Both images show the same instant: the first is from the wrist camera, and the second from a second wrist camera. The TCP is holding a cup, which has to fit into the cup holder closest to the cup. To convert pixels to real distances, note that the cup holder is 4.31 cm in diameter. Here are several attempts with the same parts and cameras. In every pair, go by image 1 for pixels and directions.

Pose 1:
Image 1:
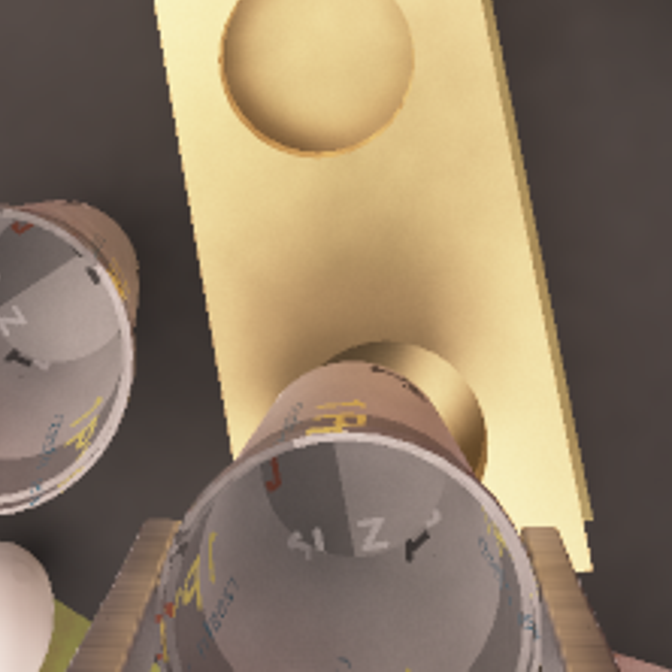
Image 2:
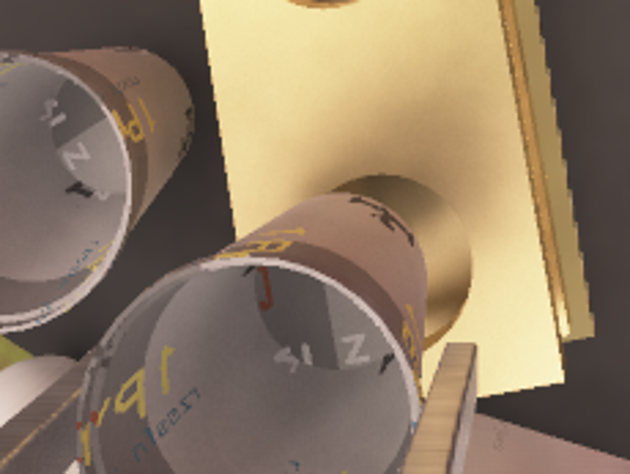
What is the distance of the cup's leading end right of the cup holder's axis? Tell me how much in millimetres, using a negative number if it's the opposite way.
-7.0
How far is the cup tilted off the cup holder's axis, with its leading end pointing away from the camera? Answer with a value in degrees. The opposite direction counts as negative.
-2
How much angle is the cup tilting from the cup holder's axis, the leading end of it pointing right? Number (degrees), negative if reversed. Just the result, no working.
0
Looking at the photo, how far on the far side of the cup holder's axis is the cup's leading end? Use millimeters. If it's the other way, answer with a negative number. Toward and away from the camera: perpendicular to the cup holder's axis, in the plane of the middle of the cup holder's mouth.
-1.2

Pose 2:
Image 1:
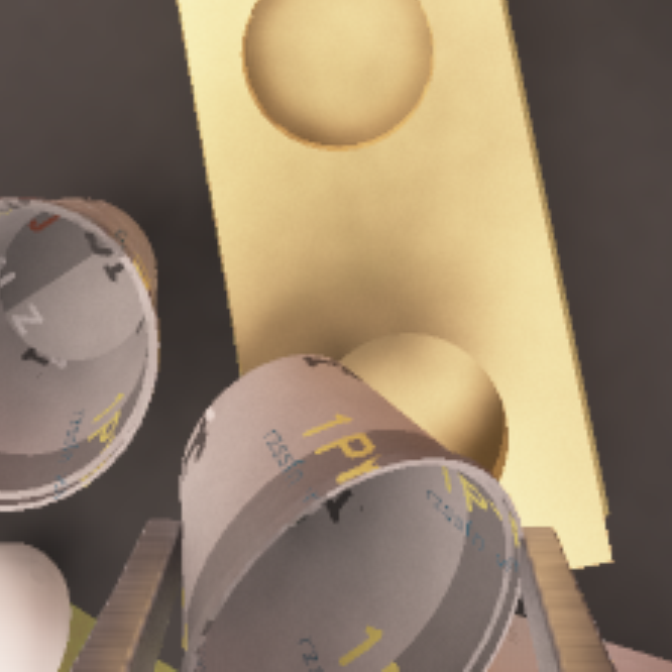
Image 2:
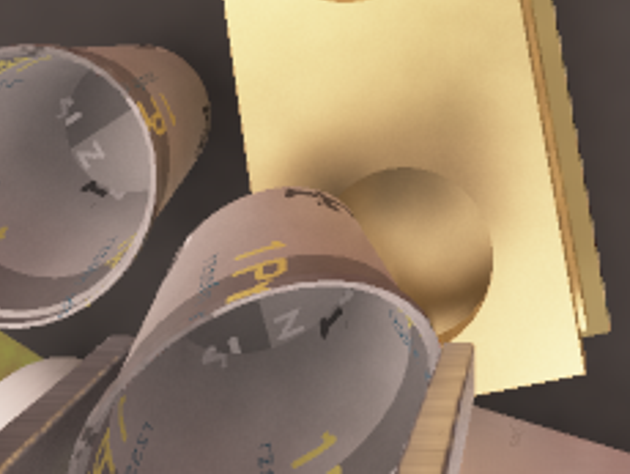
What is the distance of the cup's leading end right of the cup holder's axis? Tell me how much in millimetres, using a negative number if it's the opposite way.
-26.9
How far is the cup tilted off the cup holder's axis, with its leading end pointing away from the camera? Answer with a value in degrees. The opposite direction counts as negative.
-14
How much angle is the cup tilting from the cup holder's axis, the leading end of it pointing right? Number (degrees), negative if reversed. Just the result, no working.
-26
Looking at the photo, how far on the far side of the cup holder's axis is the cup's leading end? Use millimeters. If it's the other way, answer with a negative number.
-3.3

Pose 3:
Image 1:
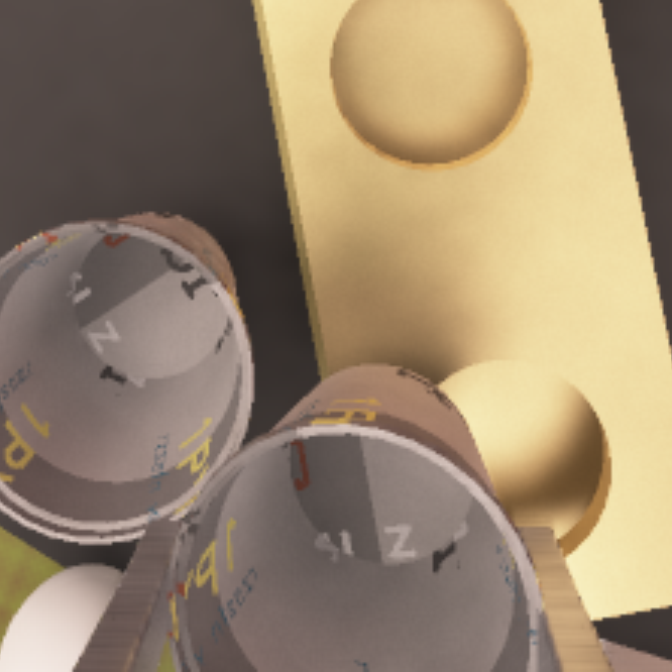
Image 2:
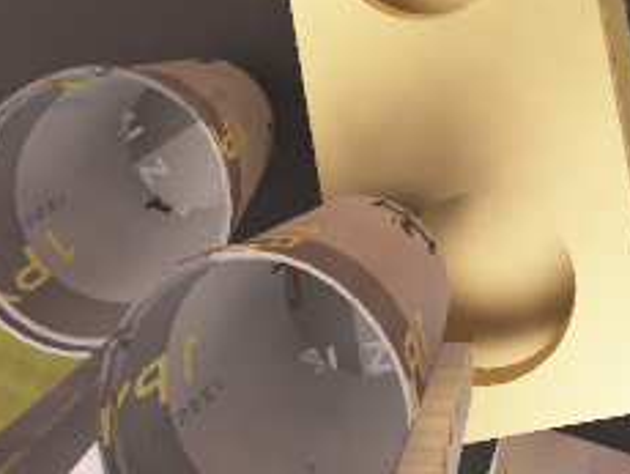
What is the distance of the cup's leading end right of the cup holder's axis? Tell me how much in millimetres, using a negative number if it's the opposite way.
-25.5
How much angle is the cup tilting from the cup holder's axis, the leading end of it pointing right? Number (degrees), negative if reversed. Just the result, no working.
7
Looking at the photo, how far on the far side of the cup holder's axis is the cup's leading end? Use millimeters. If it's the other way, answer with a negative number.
-5.6

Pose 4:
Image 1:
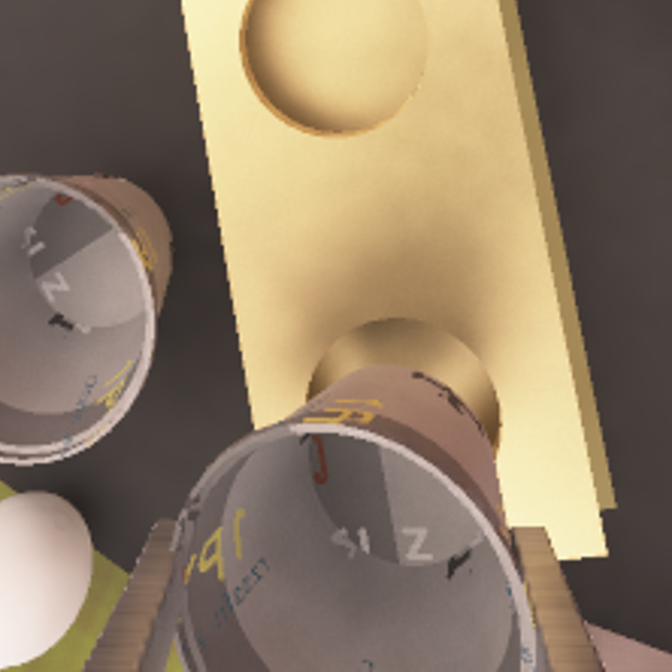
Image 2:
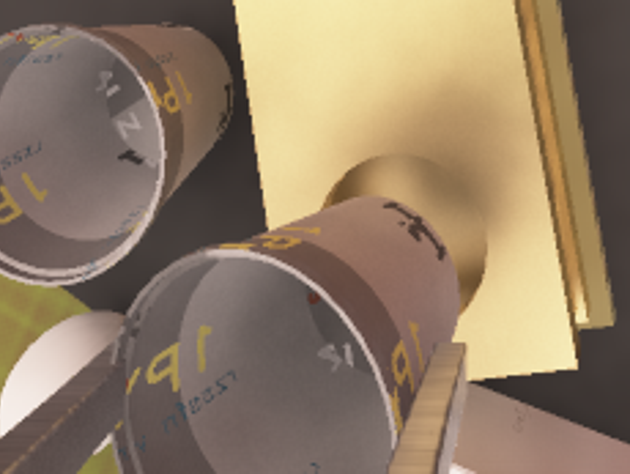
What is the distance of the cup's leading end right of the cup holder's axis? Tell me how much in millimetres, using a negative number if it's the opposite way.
0.4
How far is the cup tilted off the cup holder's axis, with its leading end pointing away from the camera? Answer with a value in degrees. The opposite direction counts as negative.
-2
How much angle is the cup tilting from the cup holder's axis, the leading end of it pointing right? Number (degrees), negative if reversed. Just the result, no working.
9
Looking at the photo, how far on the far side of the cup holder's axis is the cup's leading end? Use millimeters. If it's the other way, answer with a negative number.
2.7
